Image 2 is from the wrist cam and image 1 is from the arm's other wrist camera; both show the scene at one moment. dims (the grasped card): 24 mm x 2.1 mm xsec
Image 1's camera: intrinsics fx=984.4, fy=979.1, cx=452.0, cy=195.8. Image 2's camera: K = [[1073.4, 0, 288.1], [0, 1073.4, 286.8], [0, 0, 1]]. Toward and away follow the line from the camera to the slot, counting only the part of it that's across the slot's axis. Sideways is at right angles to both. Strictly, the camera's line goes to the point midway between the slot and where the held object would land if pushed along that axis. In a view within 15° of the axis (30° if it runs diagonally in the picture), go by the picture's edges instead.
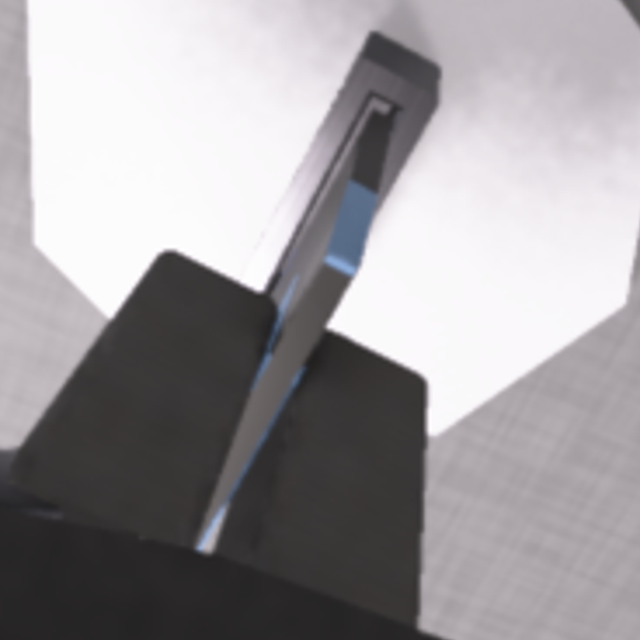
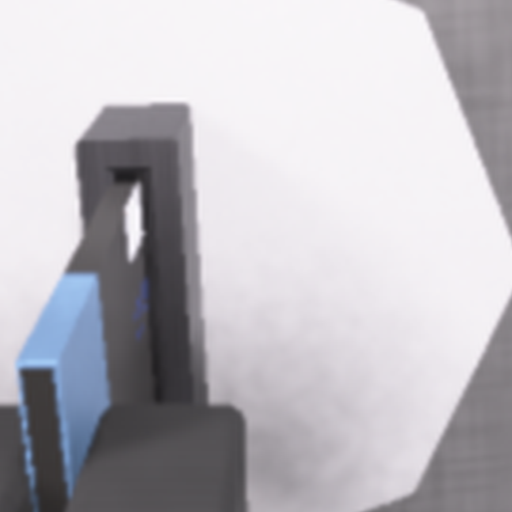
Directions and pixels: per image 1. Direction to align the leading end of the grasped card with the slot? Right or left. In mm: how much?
left, 0.1 mm
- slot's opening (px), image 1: (321, 222)
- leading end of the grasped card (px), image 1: (320, 229)
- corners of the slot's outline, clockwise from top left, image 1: (372, 98), (398, 112), (275, 335), (251, 324)
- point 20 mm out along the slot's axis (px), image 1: (286, 322)
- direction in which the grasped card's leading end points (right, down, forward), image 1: [0.00, -0.32, 0.95]
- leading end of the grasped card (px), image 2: (136, 328)
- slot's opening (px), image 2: (139, 319)
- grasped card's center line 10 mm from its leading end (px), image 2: (119, 384)
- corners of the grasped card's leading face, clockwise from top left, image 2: (110, 183), (137, 182), (159, 459), (134, 460)
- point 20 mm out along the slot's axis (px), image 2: (102, 440)
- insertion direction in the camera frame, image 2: [-0.01, -0.36, 0.93]
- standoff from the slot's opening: 1.8 mm
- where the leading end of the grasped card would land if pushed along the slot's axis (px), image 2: (138, 319)
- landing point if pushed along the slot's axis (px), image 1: (322, 222)
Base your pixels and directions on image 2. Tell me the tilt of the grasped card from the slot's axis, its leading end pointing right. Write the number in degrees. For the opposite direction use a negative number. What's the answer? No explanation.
-0.1
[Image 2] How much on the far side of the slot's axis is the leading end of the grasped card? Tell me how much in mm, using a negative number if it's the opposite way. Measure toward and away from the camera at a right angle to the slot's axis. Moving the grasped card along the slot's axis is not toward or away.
0.0
